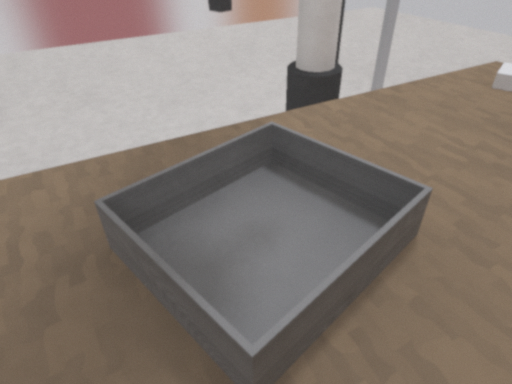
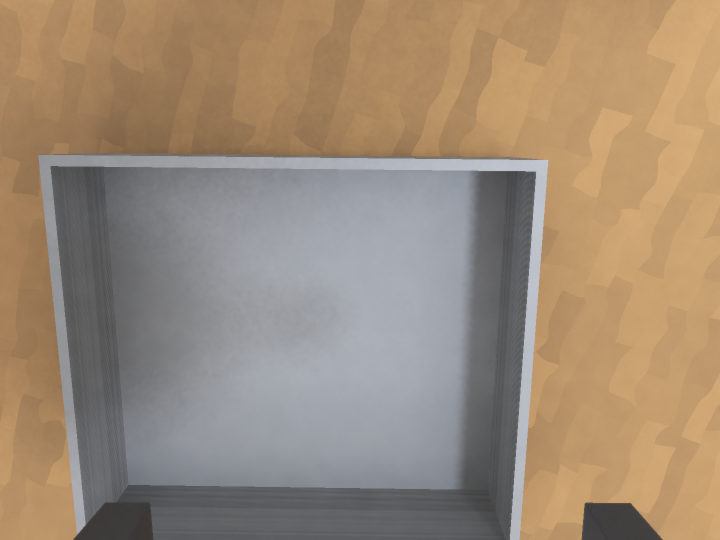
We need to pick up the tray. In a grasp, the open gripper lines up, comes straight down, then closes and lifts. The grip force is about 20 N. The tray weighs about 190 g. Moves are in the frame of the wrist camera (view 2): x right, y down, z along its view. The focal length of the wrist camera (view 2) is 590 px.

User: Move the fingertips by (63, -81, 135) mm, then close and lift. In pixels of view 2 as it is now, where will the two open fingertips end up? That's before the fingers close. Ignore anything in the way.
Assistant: (422, 186) and (613, 185)

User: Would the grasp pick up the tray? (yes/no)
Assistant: yes
